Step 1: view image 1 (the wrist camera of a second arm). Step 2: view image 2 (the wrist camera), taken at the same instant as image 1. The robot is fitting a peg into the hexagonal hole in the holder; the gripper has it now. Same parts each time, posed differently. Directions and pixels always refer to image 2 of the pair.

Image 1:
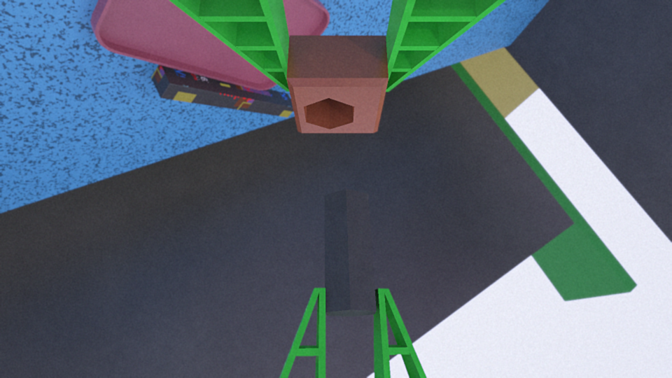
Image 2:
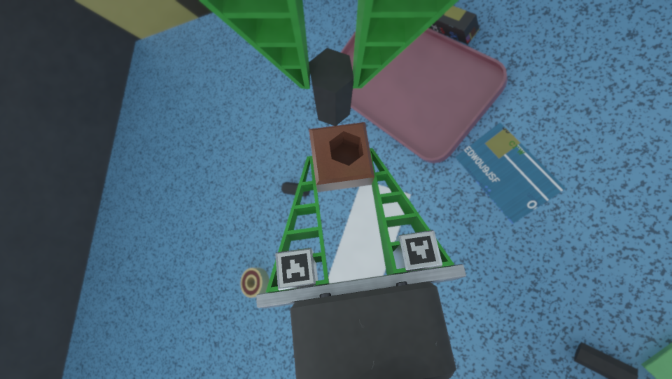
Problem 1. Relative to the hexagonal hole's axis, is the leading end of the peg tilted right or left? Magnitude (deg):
0.2° right
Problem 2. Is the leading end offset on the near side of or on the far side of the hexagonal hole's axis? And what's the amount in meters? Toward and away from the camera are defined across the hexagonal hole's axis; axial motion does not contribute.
0.0082 m to the far side
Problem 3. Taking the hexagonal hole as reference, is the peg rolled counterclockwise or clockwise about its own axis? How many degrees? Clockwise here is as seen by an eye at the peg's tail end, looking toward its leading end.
2.4° counterclockwise
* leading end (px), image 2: (332, 108)

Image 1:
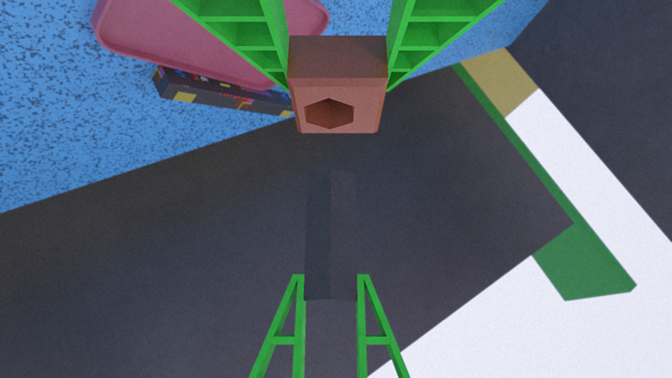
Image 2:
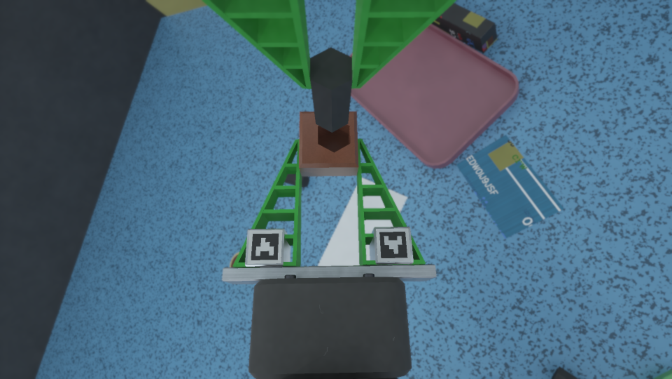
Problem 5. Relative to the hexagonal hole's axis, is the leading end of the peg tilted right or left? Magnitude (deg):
0.0°
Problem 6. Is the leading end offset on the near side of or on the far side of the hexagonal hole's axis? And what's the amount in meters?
0.0005 m to the near side
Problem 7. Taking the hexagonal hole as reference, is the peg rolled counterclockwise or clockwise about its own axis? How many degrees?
0.0°
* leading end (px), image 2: (331, 115)

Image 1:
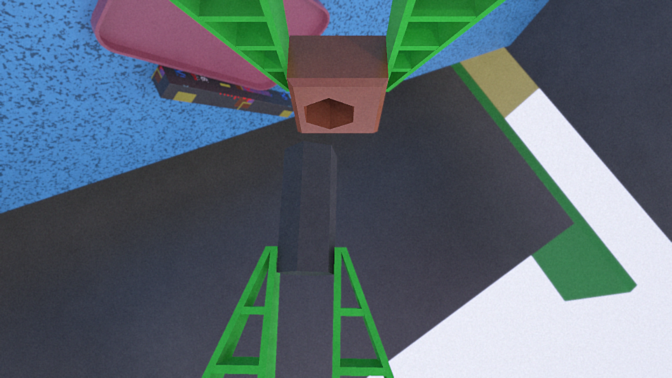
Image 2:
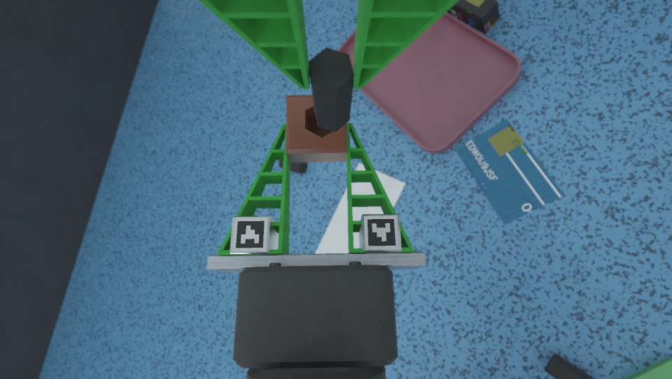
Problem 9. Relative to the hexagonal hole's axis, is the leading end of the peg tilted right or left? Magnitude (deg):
1.0° left
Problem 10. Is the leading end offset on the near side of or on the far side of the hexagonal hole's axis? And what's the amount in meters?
0.0056 m to the near side
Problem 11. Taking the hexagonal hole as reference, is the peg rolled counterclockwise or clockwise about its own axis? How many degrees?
11.6° counterclockwise
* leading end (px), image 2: (331, 115)

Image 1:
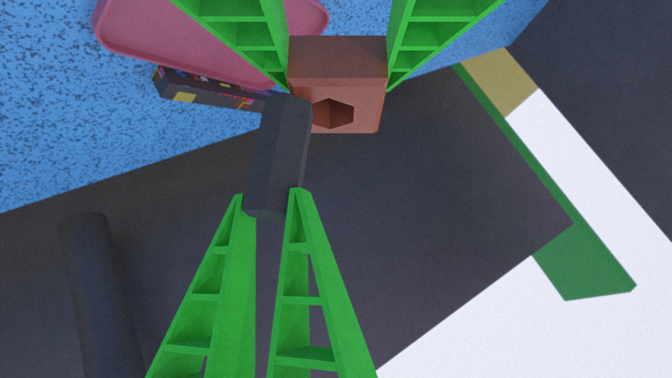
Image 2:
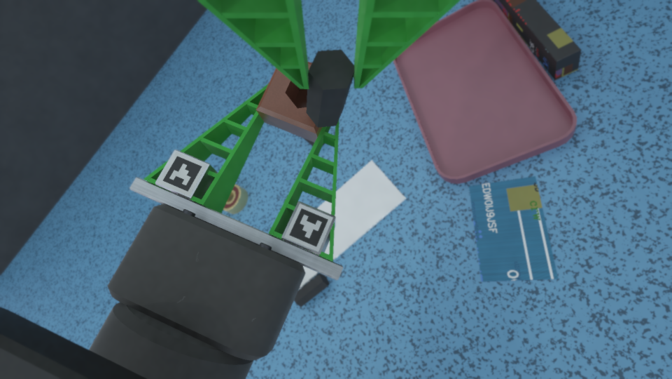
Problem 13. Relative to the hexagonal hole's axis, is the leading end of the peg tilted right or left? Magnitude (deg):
8.0° left
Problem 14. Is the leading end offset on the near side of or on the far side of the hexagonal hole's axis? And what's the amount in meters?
0.0125 m to the near side
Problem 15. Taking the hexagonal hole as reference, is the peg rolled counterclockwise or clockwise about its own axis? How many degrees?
0.3° counterclockwise
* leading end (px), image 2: (324, 111)

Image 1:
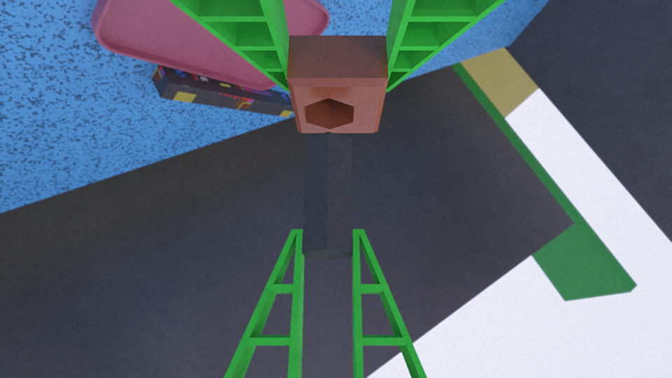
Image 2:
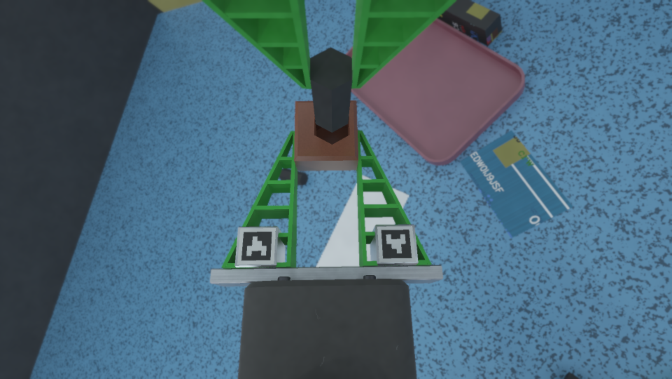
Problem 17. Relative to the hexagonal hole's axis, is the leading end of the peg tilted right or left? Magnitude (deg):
0.0°
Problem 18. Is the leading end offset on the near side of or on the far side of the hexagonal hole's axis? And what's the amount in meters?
0.0000 m
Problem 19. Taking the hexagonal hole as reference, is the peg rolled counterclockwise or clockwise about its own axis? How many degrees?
0.0°
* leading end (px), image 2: (331, 115)

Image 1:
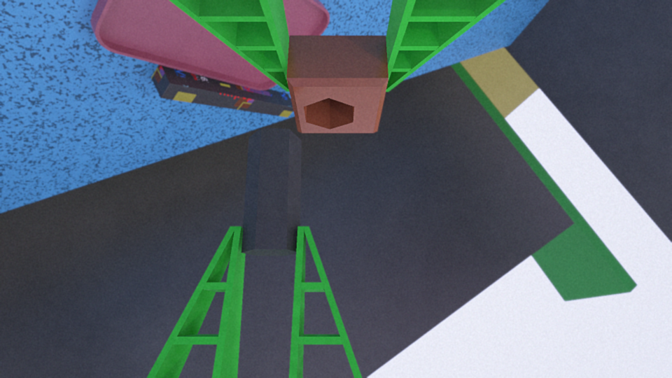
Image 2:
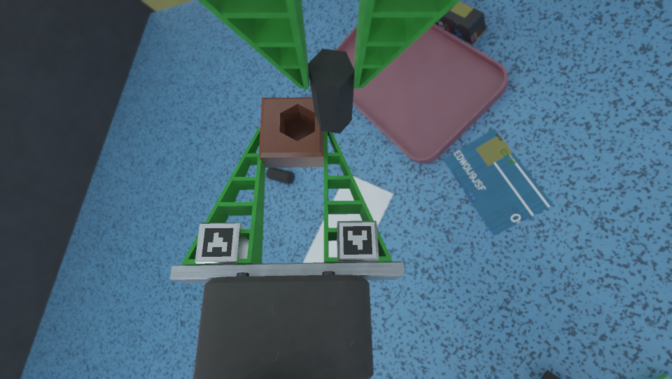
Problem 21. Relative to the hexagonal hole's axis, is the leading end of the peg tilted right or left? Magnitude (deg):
1.0° right
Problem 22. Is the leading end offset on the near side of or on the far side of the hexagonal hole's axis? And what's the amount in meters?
0.0049 m to the near side
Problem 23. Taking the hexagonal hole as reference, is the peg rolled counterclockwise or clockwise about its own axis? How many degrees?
19.9° counterclockwise
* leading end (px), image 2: (333, 117)
